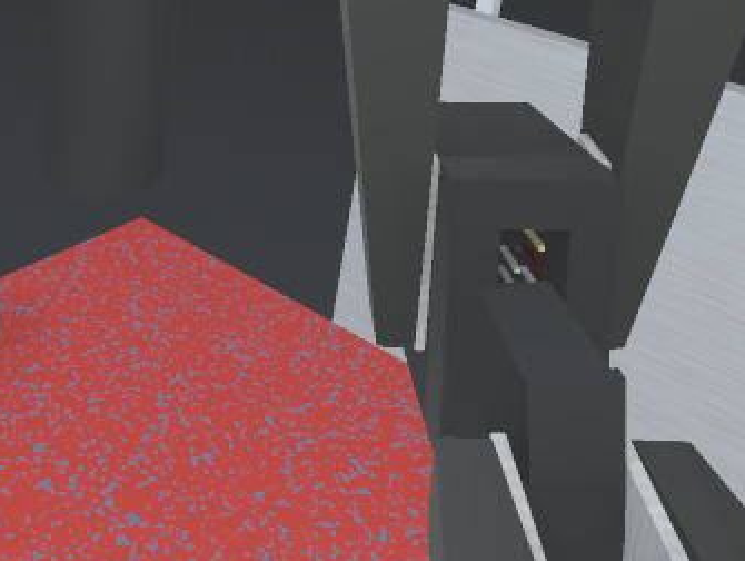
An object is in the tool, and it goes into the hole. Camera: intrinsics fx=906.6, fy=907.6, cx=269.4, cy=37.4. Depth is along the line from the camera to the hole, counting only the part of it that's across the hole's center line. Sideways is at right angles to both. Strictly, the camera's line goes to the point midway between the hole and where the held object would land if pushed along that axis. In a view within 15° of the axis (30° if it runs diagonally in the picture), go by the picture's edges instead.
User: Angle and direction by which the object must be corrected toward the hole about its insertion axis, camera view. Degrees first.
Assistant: 4° clockwise

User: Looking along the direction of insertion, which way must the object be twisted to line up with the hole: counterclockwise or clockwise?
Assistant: clockwise

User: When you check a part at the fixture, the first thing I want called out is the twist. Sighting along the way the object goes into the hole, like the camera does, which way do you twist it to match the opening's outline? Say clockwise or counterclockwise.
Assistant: clockwise

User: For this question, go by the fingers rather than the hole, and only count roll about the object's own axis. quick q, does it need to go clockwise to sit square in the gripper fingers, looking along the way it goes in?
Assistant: yes

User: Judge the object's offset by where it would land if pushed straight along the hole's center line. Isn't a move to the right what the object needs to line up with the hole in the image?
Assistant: Yes

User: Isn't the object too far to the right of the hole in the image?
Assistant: No

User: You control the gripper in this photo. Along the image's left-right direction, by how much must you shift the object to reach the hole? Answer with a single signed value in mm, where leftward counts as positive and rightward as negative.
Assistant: -5.1 mm
